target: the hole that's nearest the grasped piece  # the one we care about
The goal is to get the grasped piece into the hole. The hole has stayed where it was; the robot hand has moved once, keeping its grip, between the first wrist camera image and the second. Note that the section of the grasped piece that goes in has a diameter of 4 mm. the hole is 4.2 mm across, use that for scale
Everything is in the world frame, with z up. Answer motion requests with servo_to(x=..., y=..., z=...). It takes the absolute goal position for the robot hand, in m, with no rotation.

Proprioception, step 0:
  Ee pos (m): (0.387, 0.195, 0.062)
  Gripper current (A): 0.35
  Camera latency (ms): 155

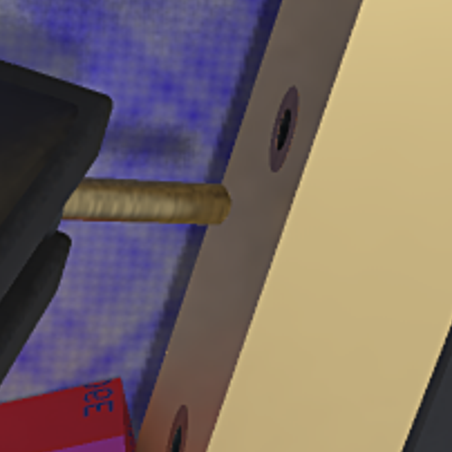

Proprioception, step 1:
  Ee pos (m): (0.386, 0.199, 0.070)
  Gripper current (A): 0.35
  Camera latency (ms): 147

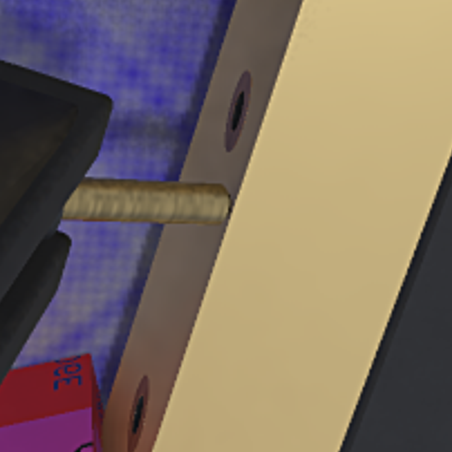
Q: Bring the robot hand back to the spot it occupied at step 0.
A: servo_to(x=0.387, y=0.195, z=0.062)

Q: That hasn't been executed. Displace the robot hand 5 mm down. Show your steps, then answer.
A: Now at (0.386, 0.199, 0.070)
Move by (0.000, 0.000, -0.005)
x: 0.386 + 0.000 = 0.386
y: 0.199 + 0.000 = 0.199
z: 0.070 - 0.005 = 0.065
Answer: servo_to(x=0.386, y=0.199, z=0.065)
